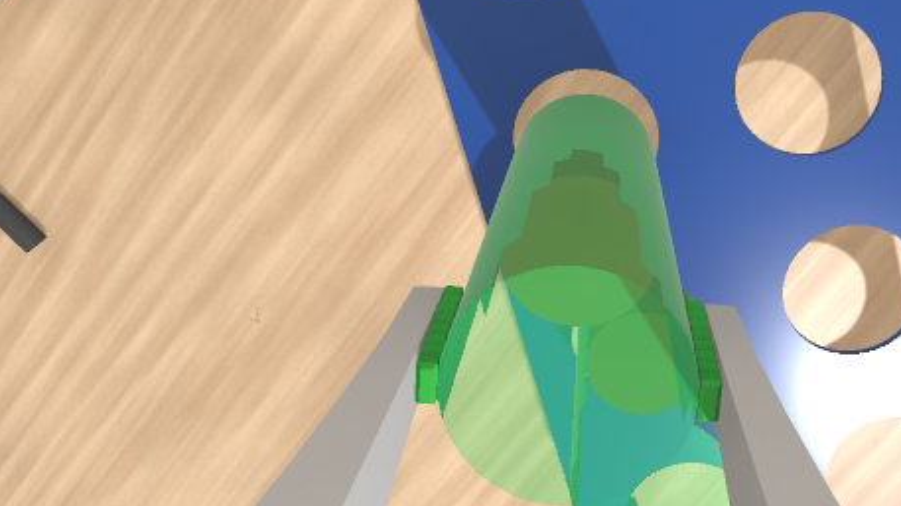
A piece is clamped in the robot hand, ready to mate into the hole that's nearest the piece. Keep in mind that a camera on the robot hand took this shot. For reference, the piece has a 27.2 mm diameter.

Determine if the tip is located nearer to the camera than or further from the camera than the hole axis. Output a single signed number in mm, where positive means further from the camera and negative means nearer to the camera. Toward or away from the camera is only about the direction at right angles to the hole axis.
2
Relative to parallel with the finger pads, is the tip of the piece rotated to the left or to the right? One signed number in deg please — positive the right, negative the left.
0
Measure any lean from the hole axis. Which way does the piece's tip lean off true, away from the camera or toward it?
Away
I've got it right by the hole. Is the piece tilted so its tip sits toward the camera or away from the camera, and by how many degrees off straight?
Tip away from the camera, 3°
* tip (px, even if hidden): (585, 160)
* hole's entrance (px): (585, 140)
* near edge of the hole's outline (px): (590, 69)
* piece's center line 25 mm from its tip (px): (582, 198)
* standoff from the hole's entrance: 7 mm
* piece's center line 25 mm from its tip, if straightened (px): (582, 205)
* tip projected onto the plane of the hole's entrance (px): (585, 150)
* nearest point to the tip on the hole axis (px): (585, 150)
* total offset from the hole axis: 2 mm
